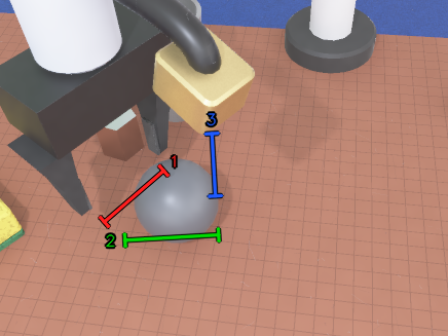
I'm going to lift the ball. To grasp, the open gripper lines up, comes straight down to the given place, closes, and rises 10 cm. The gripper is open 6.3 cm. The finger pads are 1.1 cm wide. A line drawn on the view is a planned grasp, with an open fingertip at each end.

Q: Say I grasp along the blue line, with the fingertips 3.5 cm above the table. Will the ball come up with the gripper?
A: No
